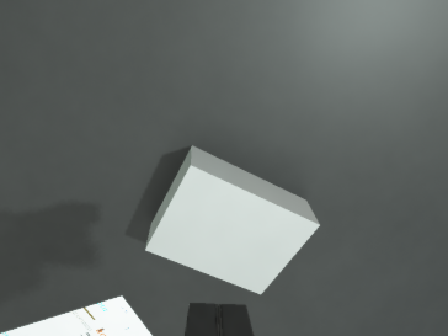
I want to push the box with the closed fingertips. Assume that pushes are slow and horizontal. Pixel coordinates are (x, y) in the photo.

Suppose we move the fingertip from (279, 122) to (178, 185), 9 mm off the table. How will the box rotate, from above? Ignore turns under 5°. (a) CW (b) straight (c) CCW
c
